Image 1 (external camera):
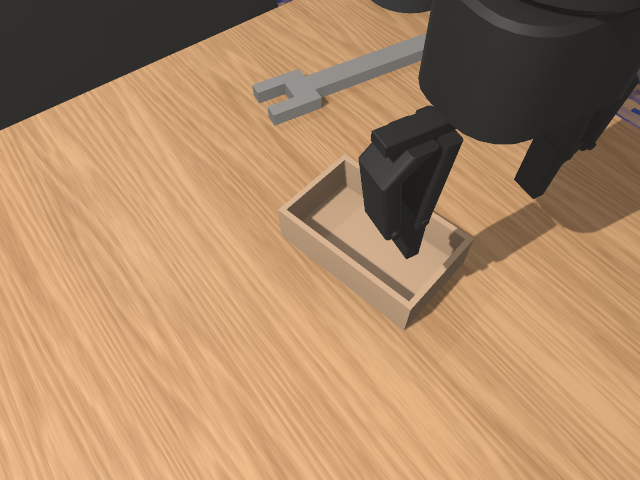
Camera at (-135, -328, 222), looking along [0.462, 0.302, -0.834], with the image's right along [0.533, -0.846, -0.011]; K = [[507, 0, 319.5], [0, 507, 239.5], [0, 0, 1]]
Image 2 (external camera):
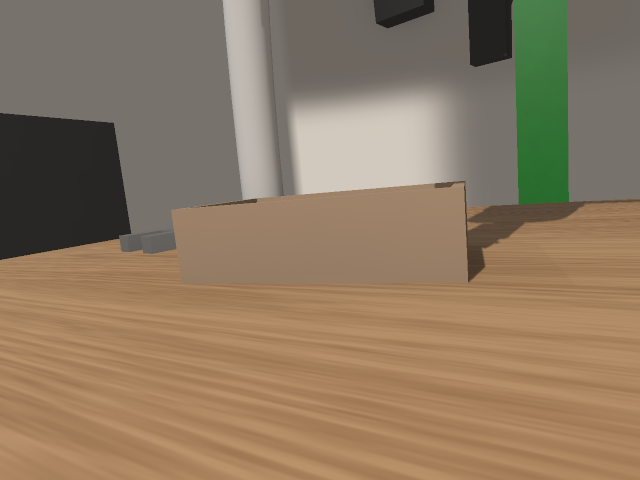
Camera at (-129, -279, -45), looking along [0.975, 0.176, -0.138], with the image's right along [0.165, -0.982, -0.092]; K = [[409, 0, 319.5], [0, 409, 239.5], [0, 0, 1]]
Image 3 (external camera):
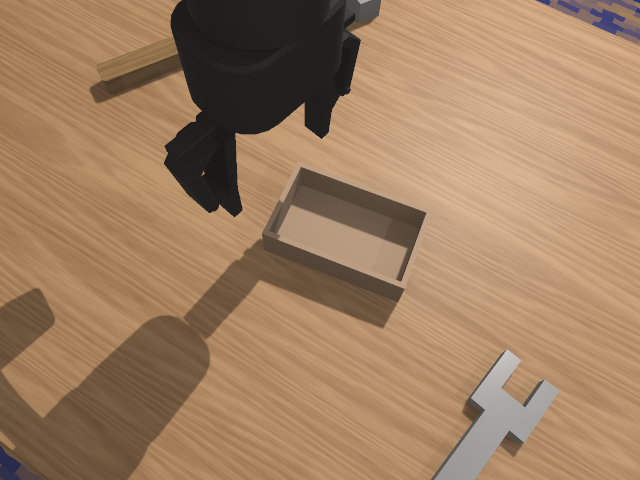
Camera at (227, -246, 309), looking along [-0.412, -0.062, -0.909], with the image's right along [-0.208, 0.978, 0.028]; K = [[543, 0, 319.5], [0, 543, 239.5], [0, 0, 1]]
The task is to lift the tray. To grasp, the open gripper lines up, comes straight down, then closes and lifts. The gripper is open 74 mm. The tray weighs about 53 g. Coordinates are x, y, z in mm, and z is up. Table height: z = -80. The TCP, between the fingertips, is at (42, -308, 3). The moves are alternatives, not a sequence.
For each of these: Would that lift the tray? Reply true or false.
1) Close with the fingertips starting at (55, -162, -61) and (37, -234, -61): true
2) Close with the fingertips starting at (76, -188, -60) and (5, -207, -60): false
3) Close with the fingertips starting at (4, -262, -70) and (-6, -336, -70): false
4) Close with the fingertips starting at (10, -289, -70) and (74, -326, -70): false
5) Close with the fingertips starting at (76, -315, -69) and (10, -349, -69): false
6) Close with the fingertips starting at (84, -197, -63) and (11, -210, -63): false
